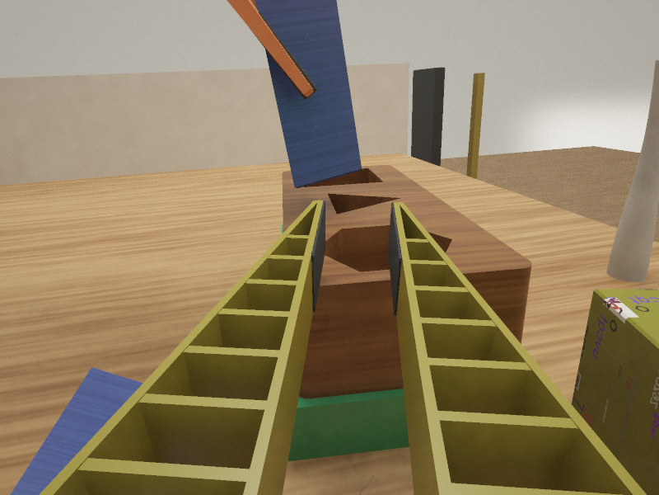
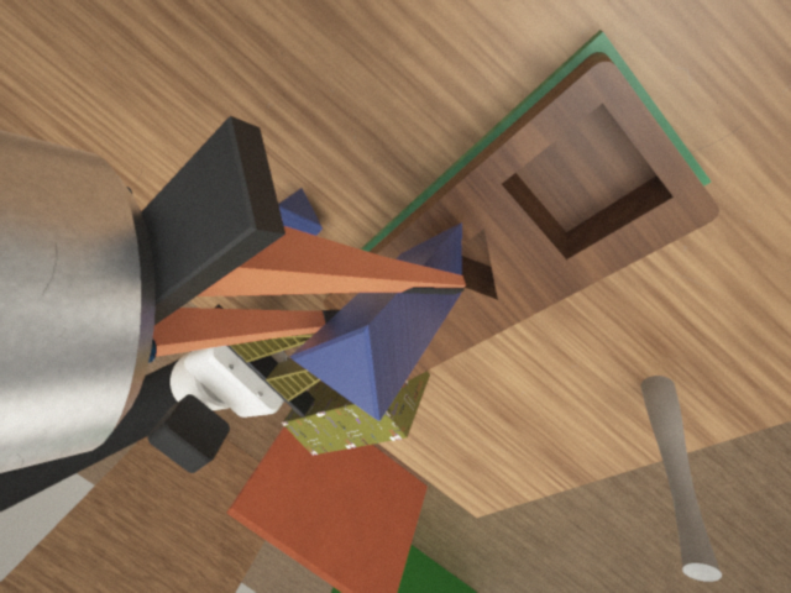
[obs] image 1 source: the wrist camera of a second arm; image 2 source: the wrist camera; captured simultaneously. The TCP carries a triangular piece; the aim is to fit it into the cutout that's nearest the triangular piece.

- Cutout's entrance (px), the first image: (355, 201)
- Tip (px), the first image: (320, 177)
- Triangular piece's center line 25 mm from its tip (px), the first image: (311, 131)
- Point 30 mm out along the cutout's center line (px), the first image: (354, 146)
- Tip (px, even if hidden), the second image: (441, 256)
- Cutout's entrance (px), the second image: (468, 268)
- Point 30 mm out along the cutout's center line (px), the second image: (457, 296)
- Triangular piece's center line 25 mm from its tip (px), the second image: (425, 275)
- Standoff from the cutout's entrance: 14.5 mm
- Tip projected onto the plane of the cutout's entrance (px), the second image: (447, 244)
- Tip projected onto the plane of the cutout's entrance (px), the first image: (321, 203)
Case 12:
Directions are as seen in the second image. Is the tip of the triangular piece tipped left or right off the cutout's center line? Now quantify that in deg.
Right, 7 degrees
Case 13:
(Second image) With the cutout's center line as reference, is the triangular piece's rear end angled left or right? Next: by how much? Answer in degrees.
Left, 7 degrees
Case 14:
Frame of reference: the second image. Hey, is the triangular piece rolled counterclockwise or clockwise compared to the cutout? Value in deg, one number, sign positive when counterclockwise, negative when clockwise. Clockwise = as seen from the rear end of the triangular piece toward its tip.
-10
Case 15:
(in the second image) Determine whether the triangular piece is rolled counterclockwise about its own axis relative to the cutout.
No
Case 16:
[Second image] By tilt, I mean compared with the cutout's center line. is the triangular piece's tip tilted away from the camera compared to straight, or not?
yes
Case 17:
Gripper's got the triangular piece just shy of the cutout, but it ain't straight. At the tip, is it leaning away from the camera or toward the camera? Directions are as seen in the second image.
Away
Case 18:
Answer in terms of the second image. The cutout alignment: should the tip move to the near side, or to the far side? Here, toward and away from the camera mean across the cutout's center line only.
Far side
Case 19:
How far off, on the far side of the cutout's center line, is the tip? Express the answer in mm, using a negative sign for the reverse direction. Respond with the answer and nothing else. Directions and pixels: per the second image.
-9.6
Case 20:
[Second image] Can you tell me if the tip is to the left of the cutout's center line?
Yes
